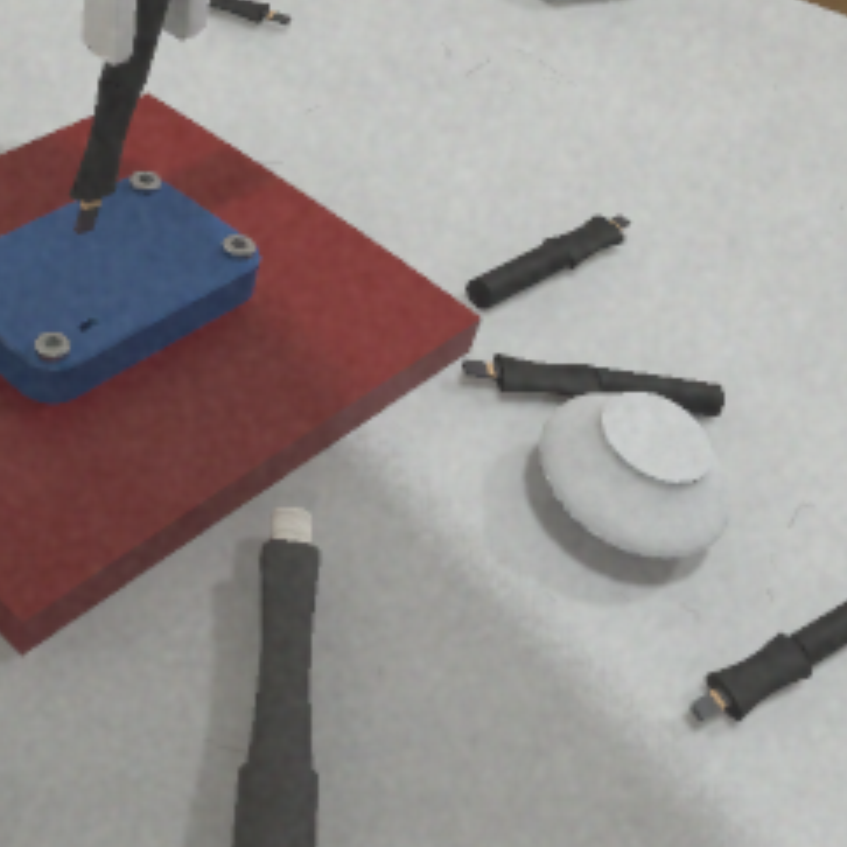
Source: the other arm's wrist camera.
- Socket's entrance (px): (88, 324)
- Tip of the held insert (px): (82, 230)
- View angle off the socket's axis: 48°
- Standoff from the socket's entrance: 23 mm
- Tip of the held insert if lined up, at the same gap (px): (95, 228)
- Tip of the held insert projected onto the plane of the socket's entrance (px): (75, 325)
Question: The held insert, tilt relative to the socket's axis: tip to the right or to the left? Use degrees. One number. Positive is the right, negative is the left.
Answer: -9
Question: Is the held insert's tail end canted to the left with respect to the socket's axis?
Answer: No
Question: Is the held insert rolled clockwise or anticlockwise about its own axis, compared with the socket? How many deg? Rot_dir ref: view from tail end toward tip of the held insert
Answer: Unclear from this view: somewhere between 11° clockwise and 46° anticlockwise. I'd look again from closer, or from another side.
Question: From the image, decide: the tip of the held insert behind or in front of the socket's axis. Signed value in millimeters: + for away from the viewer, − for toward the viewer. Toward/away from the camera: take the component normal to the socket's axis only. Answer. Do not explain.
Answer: -1
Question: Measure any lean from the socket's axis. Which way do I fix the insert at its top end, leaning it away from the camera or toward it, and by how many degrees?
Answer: Toward the camera, 8°
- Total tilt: 12°
